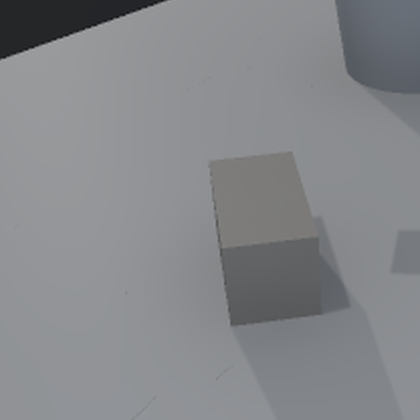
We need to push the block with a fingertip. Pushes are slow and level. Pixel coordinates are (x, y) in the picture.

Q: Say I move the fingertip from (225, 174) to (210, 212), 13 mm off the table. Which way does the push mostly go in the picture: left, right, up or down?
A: down

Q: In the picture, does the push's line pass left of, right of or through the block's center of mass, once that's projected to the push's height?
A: Left of it

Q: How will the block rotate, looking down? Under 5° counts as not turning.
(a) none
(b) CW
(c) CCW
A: c
